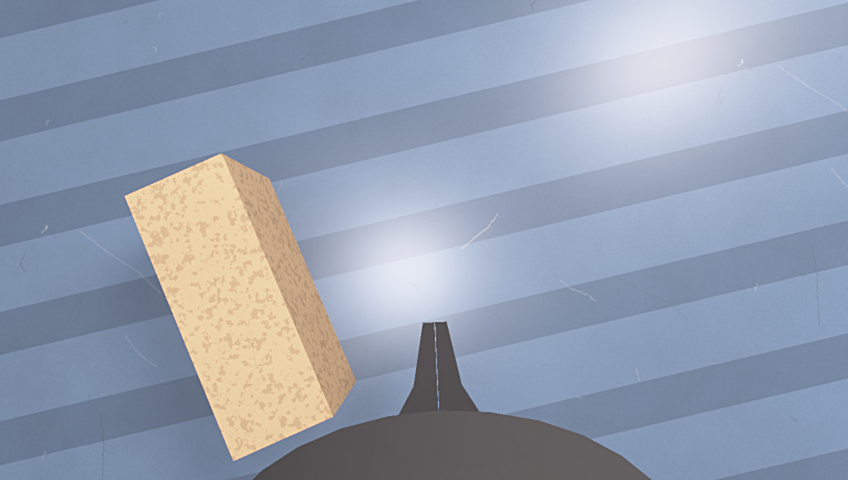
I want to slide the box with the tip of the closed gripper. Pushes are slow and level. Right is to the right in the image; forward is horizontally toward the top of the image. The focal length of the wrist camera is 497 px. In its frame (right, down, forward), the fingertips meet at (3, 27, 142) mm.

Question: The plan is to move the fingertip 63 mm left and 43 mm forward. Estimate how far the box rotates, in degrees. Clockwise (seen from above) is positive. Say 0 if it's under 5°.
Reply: -19

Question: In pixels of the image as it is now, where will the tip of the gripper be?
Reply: (220, 184)

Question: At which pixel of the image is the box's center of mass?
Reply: (254, 299)
